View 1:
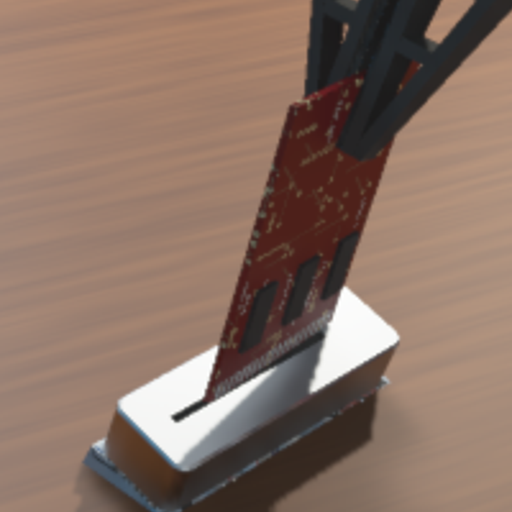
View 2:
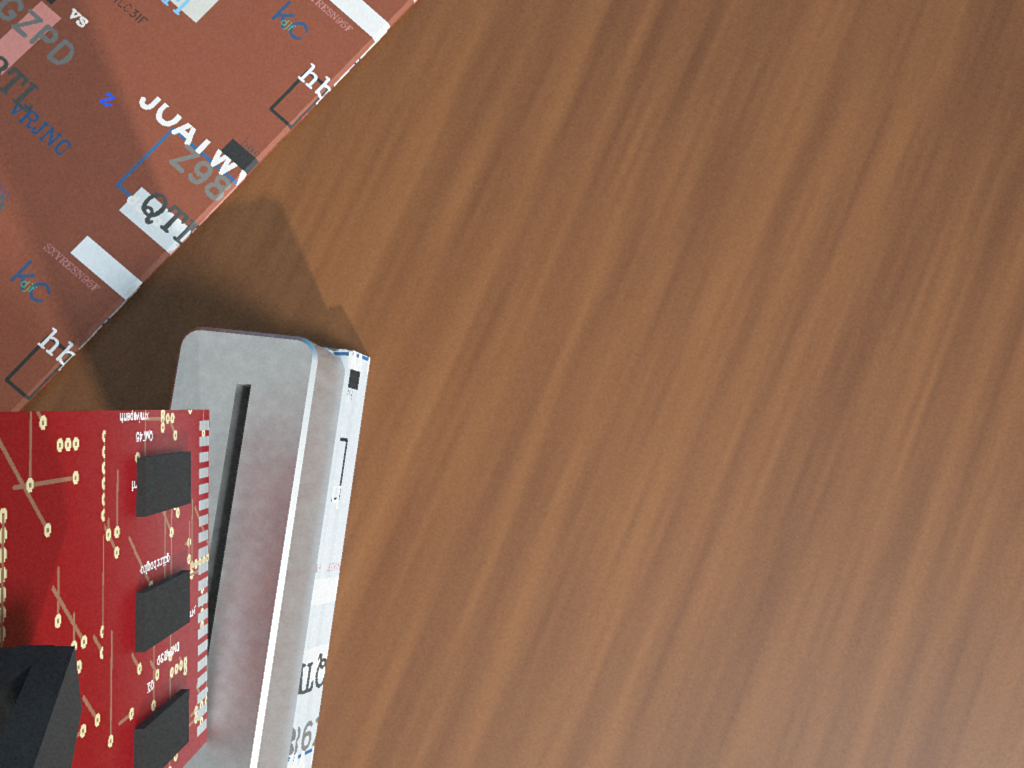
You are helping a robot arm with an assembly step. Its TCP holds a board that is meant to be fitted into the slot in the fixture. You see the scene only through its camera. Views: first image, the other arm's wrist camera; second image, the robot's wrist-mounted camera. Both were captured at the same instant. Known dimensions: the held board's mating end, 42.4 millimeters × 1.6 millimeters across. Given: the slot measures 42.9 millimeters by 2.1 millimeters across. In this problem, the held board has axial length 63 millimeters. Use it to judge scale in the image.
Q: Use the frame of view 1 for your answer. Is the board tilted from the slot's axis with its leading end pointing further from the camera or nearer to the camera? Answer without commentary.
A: nearer
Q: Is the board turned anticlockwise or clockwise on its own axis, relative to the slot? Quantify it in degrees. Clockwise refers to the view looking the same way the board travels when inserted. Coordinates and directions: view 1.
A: anticlockwise, 6.7°
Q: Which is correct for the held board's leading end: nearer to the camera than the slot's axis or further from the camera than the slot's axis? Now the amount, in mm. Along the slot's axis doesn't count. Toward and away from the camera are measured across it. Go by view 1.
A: further, 3.3 mm
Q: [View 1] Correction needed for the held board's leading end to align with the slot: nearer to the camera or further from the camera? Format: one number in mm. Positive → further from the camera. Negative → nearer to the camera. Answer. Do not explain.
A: -3.3
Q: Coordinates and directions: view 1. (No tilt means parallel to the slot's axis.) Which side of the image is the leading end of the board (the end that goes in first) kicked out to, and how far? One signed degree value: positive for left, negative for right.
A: -3.9°
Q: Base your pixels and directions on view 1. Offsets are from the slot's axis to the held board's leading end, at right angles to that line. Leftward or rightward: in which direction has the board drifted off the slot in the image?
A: Rightward
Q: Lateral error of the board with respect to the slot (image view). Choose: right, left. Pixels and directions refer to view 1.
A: Right
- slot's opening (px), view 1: [251, 375]
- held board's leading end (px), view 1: [269, 359]
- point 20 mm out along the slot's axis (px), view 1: [280, 304]
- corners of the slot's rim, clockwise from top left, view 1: [169, 416], [320, 330], [327, 336], [176, 423]
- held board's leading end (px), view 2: [202, 574]
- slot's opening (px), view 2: [218, 543]
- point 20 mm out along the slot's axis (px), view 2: [142, 548]
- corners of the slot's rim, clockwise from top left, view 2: [236, 382], [251, 384], [199, 711], [184, 709]
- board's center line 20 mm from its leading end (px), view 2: [141, 607]
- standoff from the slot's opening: 2.7 mm
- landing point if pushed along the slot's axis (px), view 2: [211, 573]
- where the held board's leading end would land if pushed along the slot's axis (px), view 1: [266, 368]
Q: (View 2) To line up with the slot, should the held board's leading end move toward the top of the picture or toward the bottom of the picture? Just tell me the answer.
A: up
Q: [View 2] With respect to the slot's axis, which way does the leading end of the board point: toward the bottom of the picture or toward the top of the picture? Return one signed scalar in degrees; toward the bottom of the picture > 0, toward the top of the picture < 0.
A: -7.4
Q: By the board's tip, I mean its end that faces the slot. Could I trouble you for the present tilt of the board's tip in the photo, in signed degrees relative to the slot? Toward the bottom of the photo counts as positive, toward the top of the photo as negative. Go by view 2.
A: -7.4°
